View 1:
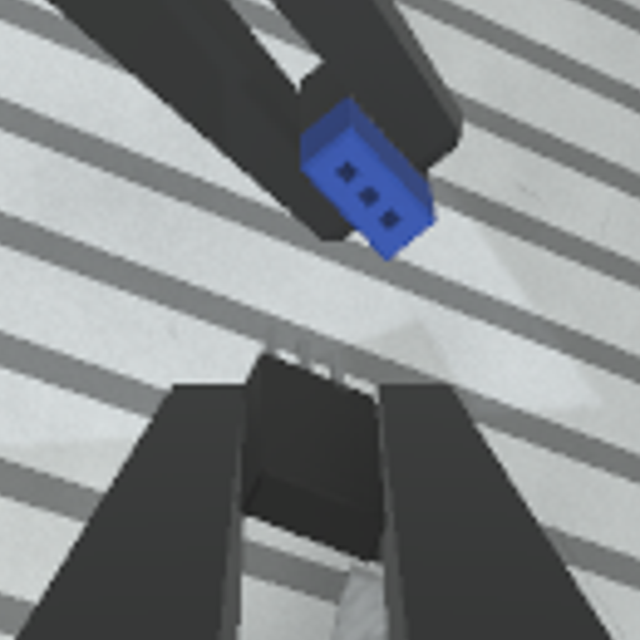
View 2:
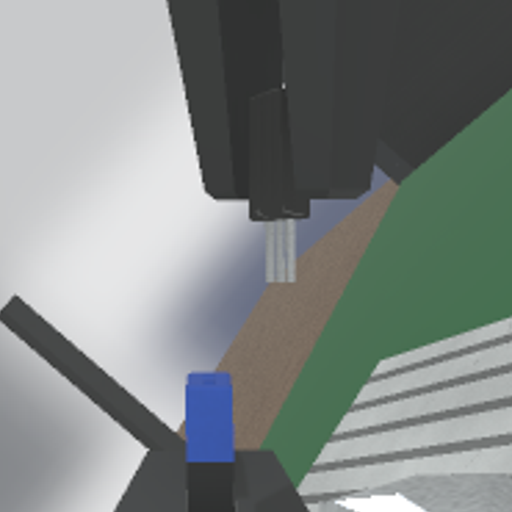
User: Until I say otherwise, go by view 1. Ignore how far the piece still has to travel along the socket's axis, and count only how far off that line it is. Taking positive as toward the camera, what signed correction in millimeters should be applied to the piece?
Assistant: +7.0 mm
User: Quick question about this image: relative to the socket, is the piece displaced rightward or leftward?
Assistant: It's displaced leftward.
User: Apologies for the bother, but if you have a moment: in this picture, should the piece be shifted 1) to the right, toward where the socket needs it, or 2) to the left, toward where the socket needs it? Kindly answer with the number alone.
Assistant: 1
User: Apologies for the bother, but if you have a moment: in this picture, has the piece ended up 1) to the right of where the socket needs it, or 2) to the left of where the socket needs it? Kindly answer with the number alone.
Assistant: 2
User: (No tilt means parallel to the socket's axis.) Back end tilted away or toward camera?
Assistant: away
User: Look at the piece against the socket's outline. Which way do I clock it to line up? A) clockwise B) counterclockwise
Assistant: A
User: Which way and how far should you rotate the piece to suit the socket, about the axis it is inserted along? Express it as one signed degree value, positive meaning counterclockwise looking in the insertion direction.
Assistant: -24°
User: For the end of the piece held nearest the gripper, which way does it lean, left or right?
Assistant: right
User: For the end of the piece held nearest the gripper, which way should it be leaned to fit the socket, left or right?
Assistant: left
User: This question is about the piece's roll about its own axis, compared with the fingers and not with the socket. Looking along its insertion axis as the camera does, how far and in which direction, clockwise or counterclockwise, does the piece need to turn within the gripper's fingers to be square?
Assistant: It needs to turn 25° counterclockwise in the fingers.
